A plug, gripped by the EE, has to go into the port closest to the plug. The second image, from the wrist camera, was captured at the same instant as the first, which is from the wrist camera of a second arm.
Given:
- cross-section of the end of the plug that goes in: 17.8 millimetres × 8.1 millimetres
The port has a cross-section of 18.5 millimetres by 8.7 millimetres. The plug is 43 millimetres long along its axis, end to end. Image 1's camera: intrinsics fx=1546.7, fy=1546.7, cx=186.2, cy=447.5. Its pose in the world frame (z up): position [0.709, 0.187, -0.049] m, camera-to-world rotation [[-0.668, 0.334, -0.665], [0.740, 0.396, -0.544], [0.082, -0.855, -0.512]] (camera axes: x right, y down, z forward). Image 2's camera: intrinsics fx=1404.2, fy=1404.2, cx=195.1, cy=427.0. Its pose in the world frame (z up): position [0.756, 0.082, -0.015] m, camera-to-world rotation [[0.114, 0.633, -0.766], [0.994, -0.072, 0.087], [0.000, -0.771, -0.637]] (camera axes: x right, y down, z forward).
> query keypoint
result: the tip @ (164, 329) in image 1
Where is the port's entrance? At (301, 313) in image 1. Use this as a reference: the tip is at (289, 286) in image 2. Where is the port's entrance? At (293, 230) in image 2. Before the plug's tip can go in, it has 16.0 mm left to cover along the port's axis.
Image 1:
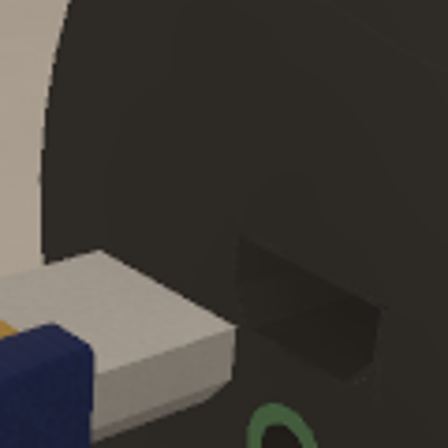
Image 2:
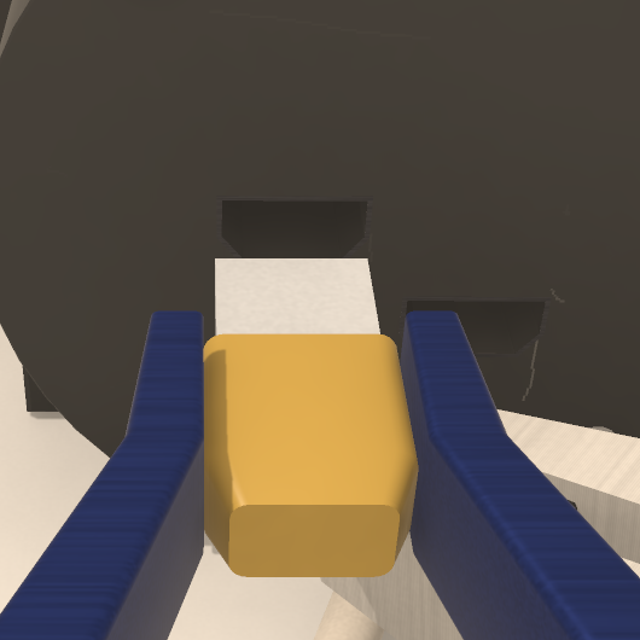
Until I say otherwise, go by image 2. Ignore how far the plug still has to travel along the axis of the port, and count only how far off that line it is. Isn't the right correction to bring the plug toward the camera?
No
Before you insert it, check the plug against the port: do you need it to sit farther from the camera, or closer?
Farther
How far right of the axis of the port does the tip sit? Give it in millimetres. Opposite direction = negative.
-1.0
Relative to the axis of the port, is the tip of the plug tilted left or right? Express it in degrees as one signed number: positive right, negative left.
0
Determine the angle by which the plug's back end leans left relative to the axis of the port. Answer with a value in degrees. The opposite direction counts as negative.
0
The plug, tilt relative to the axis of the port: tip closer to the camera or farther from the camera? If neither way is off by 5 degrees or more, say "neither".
neither
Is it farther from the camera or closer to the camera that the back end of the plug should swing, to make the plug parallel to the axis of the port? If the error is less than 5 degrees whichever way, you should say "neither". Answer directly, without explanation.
neither
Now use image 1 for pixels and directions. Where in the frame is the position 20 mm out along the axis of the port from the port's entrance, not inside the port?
(136, 368)
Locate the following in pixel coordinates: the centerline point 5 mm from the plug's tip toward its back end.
(119, 343)
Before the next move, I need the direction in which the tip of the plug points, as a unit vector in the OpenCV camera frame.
[0.75, -0.29, 0.60]
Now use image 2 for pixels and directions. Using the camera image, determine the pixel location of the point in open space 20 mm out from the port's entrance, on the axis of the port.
(301, 320)
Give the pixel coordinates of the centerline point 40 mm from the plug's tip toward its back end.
(310, 518)
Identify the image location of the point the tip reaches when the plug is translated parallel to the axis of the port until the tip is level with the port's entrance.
(284, 216)
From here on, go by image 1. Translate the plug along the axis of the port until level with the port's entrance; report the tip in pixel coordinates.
(295, 288)
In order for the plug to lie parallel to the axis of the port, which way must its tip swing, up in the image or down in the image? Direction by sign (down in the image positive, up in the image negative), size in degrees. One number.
0
